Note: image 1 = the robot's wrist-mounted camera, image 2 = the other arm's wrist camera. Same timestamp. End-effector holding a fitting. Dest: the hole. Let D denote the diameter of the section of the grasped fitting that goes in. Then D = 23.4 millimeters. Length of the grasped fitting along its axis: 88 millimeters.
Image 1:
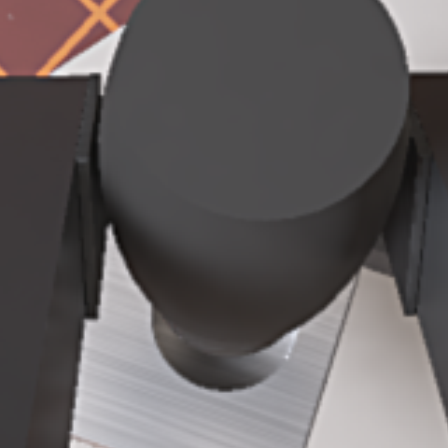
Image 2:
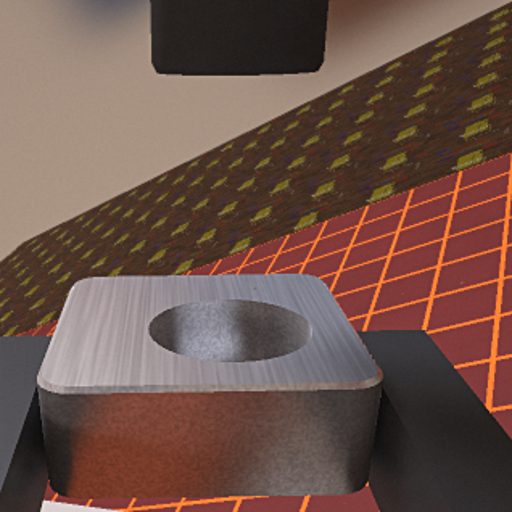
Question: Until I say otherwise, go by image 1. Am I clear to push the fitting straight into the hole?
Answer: Yes. It's lined up and straight, so guide it straight in.
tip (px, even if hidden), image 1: (230, 279)
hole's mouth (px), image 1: (224, 316)
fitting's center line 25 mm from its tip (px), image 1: (235, 244)
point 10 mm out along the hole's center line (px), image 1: (226, 308)
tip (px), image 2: (236, 71)
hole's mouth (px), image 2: (229, 327)
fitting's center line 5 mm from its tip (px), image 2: (237, 30)
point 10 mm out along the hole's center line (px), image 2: (231, 268)
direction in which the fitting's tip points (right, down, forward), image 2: [0.01, 0.89, 0.46]
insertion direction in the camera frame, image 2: [0.01, 0.89, 0.46]
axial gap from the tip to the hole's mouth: 38.0 mm
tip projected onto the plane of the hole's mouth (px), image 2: (229, 327)
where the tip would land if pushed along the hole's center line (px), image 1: (224, 316)

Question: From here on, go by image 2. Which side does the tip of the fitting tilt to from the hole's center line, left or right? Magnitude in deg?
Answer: 0°
